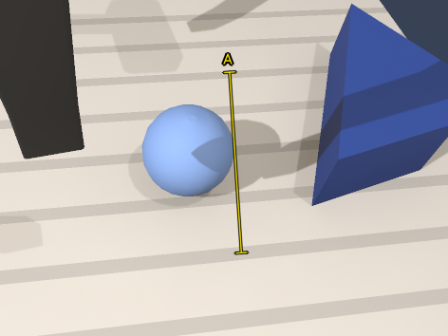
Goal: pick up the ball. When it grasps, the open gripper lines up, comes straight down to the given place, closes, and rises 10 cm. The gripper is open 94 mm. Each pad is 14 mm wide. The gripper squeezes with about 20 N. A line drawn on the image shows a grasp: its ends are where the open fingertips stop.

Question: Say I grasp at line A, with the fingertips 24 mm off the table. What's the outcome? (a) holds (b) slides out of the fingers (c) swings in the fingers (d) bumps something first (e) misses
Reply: b
